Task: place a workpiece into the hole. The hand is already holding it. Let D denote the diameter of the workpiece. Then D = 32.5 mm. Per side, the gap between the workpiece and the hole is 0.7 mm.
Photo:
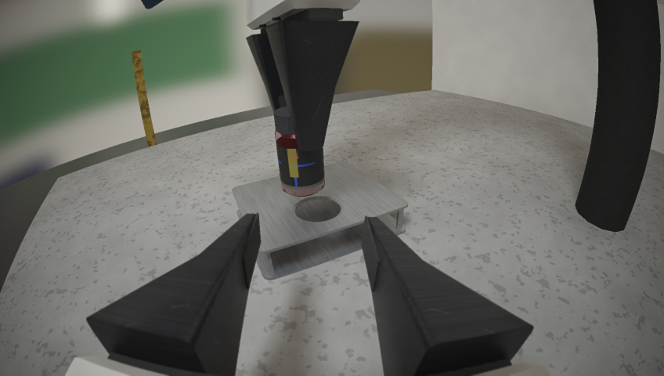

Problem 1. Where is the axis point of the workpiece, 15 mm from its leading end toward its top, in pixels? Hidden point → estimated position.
(301, 168)
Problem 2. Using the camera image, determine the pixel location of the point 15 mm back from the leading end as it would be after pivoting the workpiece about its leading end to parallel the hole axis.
(301, 168)
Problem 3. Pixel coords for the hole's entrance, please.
(317, 208)
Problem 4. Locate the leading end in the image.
(303, 186)
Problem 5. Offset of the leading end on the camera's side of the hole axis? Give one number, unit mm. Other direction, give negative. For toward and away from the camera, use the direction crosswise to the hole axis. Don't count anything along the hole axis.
-11.3
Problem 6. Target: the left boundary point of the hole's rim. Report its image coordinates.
(294, 210)
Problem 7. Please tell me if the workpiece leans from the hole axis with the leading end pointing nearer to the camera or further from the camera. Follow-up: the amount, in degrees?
further, 4 degrees
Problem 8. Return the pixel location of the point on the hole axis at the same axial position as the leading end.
(316, 192)
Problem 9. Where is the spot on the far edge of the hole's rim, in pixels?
(316, 197)
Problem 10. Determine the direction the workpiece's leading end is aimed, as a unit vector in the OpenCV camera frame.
[0.04, 0.86, 0.51]
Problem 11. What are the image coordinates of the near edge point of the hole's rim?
(319, 220)
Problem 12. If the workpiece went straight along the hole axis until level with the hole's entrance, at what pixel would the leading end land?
(304, 201)
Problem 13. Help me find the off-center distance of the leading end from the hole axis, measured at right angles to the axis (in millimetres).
14.6 mm
